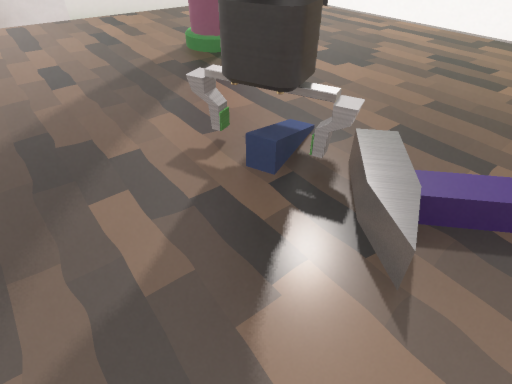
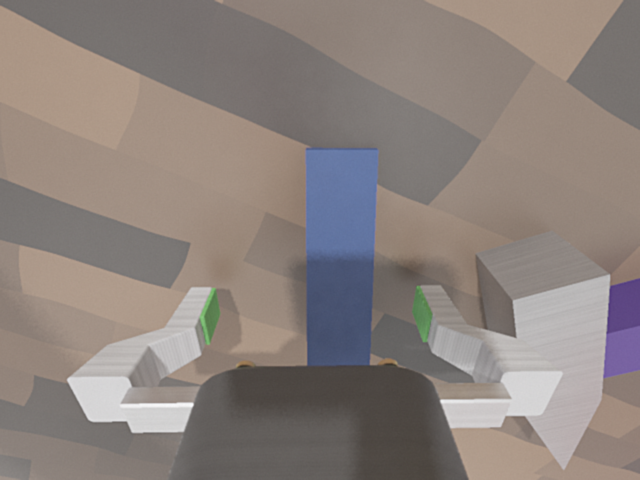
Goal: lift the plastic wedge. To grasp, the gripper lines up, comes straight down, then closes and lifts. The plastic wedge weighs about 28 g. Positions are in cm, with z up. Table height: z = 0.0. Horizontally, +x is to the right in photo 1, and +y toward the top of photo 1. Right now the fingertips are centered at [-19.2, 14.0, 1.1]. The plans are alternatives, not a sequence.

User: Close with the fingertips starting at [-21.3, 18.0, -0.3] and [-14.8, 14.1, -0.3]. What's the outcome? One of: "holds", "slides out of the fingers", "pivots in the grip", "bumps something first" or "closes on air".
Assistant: bumps something first

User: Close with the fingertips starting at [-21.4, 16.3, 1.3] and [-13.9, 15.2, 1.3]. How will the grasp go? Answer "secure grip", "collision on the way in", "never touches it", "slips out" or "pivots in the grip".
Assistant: slips out

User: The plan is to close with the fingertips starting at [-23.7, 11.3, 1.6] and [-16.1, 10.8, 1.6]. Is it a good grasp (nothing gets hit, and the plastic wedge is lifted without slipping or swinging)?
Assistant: No.

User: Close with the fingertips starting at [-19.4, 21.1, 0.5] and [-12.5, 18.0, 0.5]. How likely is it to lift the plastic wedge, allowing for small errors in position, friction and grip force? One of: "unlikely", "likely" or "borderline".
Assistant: unlikely

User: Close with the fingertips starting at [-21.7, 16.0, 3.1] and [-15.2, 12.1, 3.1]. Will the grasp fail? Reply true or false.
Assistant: true
